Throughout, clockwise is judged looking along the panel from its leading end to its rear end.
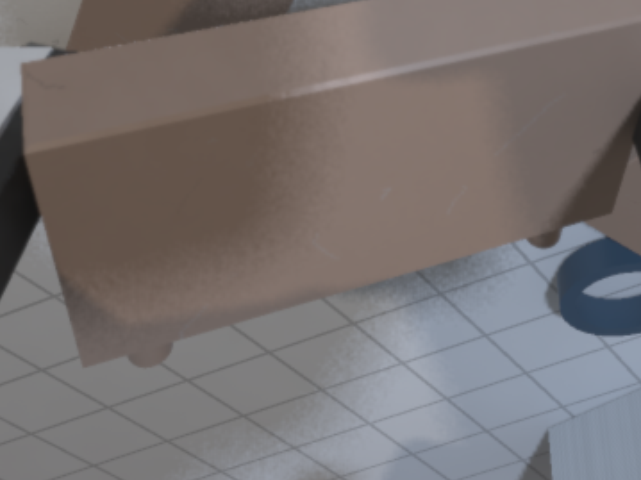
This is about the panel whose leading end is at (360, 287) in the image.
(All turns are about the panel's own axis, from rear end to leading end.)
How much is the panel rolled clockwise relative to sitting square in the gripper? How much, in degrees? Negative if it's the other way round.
17
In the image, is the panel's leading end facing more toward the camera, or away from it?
Away
